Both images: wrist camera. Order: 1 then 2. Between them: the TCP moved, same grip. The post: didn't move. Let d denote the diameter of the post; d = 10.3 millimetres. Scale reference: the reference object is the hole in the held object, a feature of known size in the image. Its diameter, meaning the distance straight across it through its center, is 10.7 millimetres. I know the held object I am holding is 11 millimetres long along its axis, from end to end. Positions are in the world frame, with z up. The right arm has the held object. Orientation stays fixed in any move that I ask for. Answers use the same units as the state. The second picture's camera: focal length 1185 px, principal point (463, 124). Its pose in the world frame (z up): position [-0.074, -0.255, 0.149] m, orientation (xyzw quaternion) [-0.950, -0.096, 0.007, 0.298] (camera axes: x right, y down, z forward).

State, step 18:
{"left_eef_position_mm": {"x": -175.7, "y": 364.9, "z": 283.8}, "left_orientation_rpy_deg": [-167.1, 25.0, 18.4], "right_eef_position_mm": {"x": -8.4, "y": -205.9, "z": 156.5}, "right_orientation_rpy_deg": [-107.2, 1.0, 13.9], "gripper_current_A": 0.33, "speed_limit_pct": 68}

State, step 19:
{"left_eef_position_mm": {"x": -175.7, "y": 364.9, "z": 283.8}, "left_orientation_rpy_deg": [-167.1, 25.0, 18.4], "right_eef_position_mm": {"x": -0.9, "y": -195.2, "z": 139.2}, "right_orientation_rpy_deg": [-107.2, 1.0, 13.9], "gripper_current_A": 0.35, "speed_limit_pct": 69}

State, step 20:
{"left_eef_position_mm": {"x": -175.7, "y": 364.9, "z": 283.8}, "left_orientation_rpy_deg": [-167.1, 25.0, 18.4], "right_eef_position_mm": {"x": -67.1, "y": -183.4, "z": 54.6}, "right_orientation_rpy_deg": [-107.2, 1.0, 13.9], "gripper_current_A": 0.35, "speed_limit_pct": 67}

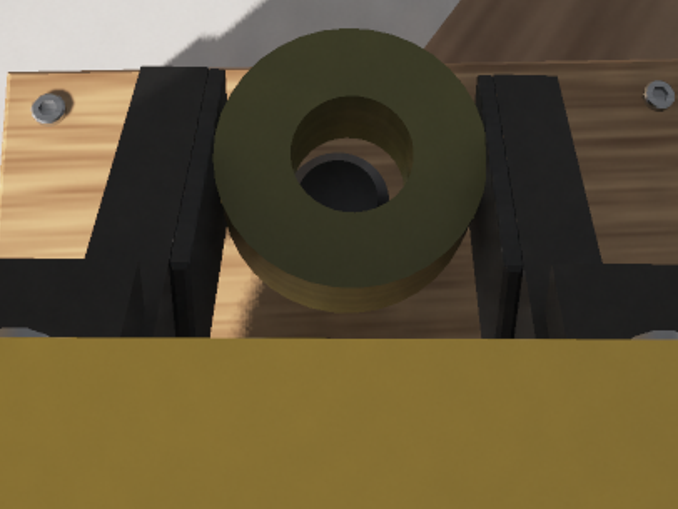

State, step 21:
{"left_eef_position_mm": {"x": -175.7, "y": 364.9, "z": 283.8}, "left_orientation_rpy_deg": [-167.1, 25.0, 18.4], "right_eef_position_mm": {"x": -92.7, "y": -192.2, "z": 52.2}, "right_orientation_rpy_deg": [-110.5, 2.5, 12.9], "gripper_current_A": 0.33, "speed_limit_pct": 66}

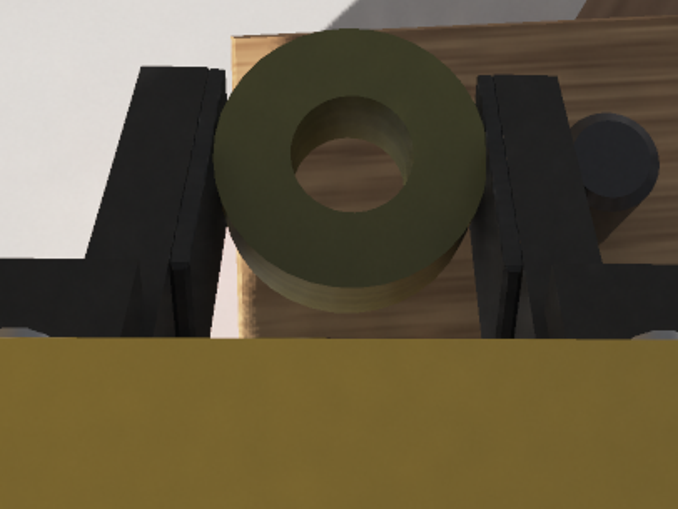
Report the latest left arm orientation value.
[-167.1, 25.0, 18.4]
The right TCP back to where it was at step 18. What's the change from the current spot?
{"x": 84.3, "y": -13.7, "z": 104.3}
